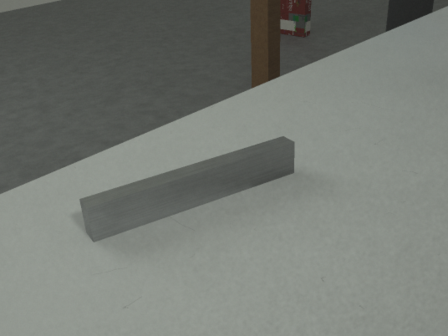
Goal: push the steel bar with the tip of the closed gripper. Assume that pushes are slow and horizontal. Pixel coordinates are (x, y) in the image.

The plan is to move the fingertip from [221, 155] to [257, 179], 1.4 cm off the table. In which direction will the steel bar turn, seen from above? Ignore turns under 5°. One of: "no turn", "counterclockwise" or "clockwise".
clockwise
